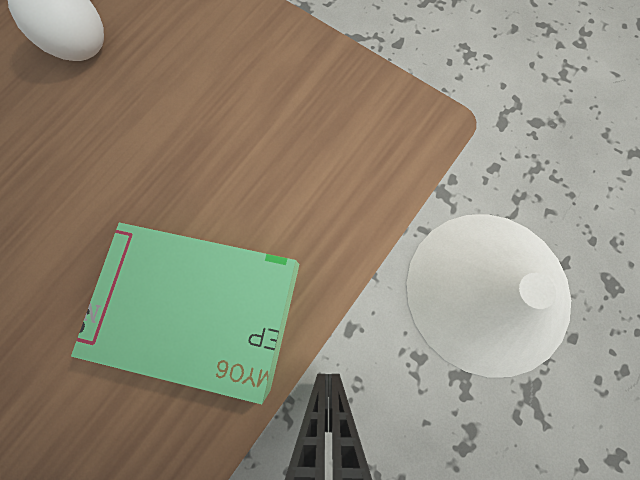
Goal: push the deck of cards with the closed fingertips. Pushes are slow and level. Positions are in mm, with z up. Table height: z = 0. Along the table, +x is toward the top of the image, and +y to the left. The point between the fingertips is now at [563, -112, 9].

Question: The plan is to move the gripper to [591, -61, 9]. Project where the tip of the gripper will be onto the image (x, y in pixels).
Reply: [216, 319]

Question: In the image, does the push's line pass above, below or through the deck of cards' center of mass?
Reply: Through it

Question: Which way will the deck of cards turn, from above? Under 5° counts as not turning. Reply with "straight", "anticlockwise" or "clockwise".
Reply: straight
